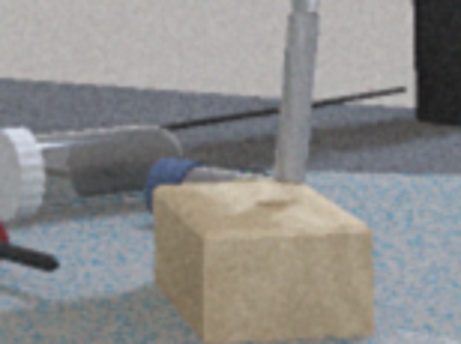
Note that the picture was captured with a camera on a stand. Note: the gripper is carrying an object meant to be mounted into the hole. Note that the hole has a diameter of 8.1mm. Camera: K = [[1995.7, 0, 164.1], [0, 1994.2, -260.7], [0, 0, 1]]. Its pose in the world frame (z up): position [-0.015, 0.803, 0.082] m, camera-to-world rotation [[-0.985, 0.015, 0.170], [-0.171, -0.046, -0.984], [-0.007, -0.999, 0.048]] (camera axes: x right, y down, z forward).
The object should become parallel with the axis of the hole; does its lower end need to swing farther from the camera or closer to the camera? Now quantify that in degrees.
Farther, 5°
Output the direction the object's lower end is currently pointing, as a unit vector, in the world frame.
[0.09, 0.11, -0.99]
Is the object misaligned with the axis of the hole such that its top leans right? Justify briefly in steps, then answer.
Lower end at (289, 183)
30 mm back along its center line: (299, 61)
If it were straight, that would be at (287, 61)
The difference has a component of 12.1 px right
At about 4.03 px/mm, that's 12.1 / 4.03 = 3.0 mm
Its top leans asin(3.0 / 30) = 6° that way, so its lower end points left
So: Yes
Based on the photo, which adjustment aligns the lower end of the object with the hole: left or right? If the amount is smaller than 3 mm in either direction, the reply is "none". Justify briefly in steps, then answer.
Lower end at (289, 183), hole at (271, 202)
Gap along the axis ≈ 4.2 mm
Pushed straight in, it lands at (289, 200)
Its miss has a component of 17.8 px right
Scale that way ≈ 4.07 px/mm
Offset = 17.8 / 4.07 = 4.4 mm
So: Left
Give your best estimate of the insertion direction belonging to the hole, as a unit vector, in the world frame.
[0.00, 0.00, -1.00]
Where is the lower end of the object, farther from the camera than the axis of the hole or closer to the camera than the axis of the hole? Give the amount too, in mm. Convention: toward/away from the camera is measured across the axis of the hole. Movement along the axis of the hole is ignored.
Hard to tell from this view: probably between 6.0 mm closer and 11.0 mm farther. A closer look or another angle would help.
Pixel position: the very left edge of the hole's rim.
(255, 202)
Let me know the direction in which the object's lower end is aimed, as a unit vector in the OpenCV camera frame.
[-0.10, 0.99, -0.14]
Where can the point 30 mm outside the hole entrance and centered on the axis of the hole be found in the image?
(270, 79)
